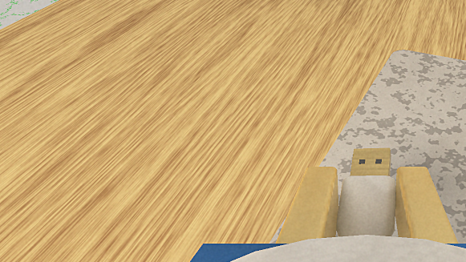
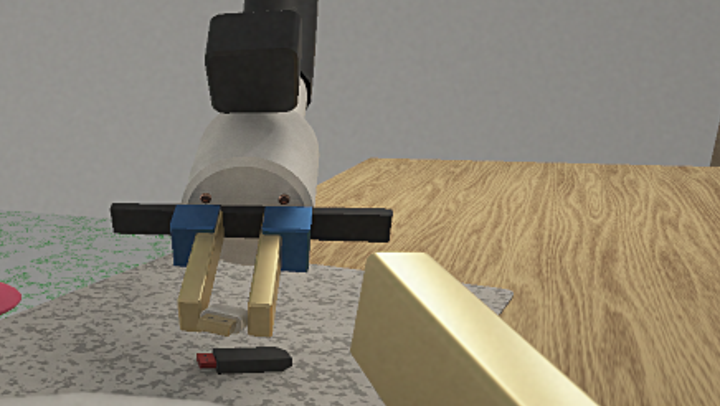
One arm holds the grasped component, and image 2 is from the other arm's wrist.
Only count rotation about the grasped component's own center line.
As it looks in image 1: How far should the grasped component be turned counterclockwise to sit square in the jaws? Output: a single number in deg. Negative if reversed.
-8

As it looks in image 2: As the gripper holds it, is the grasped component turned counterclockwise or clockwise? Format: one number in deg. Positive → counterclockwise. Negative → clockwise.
-8

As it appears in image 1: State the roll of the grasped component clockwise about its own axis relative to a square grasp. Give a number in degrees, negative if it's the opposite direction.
-8

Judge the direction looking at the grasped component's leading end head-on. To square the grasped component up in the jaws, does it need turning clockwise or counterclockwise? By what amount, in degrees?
8° counterclockwise
